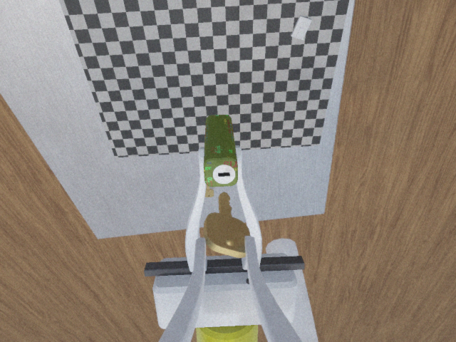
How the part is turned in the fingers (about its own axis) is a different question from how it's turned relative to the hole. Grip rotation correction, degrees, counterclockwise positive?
+25°
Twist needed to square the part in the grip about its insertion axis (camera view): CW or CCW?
CCW
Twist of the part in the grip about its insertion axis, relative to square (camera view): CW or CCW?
CW
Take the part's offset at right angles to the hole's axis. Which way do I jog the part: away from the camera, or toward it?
toward
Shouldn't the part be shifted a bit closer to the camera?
Yes
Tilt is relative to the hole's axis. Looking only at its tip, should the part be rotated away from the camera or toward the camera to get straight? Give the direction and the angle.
Away from the camera, 2°
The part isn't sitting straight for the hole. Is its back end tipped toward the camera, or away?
Away
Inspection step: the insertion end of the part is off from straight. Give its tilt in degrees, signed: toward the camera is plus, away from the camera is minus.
2°
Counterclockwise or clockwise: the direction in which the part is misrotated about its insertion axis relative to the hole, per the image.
clockwise
